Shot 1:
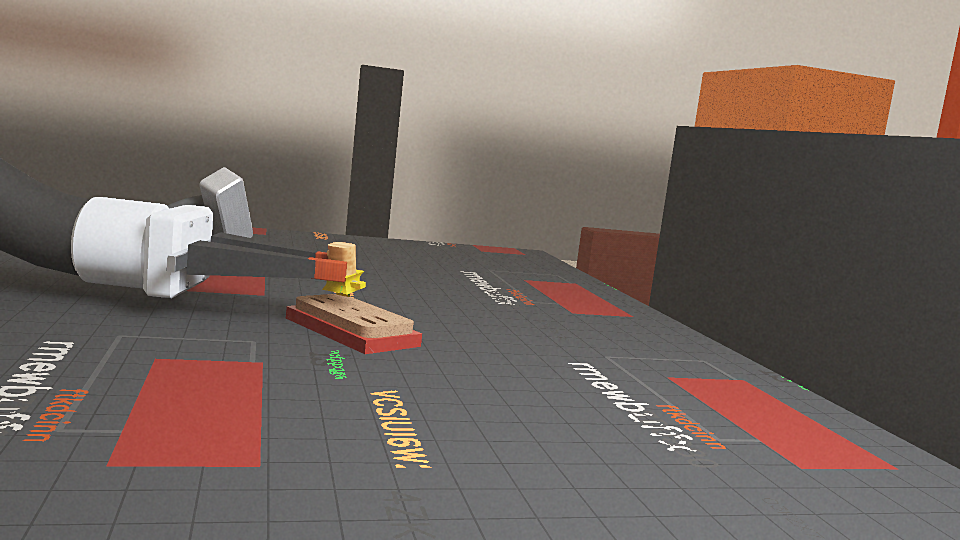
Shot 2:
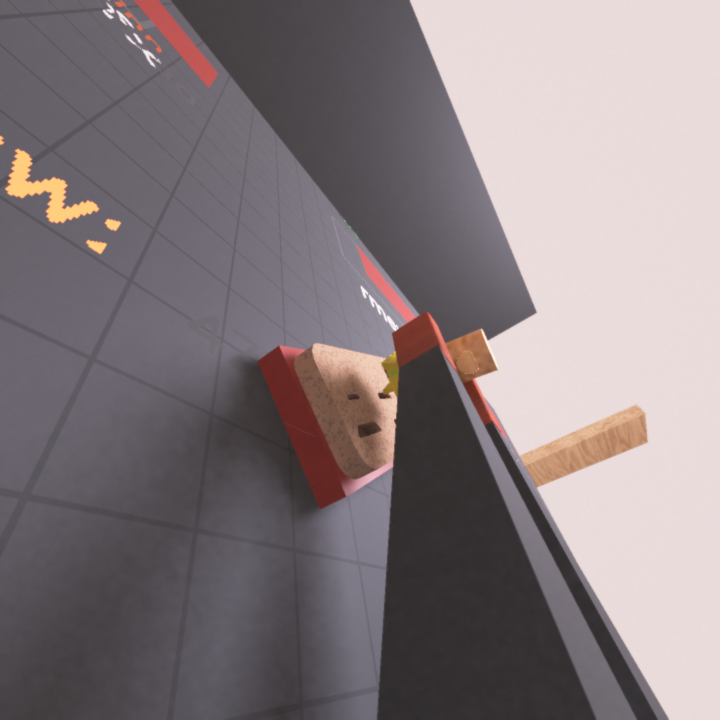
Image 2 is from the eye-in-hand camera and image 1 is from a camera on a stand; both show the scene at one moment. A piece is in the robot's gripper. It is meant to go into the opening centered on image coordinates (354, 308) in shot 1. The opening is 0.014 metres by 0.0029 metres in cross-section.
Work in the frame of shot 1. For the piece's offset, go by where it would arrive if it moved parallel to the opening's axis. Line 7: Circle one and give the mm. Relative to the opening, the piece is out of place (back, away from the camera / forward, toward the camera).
Back, away from the camera, 11.0 mm

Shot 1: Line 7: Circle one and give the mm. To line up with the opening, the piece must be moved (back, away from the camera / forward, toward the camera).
Forward, toward the camera, 11.0 mm

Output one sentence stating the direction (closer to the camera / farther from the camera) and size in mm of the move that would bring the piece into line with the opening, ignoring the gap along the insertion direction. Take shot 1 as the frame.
Move it 11.0 mm closer to the camera.

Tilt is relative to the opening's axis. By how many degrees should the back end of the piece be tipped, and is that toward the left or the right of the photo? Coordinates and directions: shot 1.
7°, toward the right.

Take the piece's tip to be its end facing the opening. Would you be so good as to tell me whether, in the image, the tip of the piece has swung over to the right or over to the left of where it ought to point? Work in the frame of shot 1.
It has swung 7° over to the right.

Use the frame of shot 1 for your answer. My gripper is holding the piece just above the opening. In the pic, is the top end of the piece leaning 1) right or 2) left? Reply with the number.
2

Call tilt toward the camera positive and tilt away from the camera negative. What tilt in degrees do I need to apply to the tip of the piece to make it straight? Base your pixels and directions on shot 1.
+5°

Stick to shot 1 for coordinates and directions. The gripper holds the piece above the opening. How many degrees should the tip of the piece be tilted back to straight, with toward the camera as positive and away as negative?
+5°

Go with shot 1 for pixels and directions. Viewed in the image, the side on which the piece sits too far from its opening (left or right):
Left
